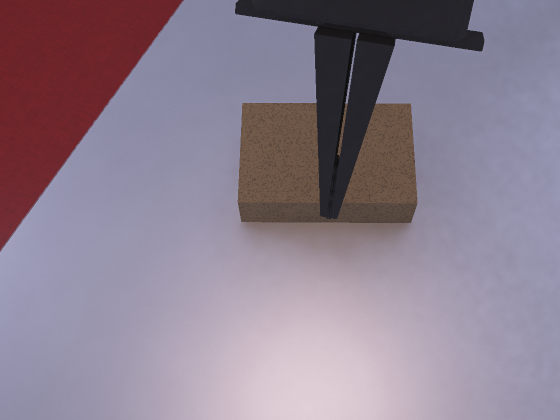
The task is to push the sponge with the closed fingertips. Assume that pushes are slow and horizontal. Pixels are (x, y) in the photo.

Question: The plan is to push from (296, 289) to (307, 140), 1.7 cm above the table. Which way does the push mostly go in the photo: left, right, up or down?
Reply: up

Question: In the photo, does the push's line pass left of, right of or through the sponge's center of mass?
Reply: Left of it

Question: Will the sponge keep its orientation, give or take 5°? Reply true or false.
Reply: false
